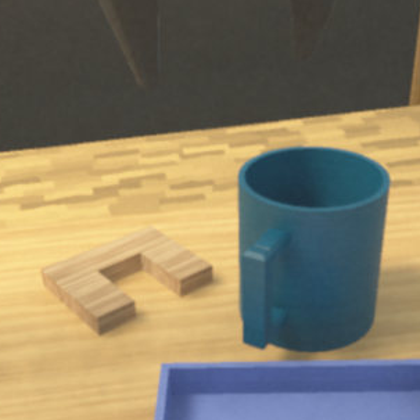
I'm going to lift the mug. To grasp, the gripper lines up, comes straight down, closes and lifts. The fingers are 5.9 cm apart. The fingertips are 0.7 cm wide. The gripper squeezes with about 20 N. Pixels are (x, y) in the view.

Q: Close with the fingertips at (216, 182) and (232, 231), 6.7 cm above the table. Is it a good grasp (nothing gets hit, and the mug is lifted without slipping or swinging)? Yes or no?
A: No
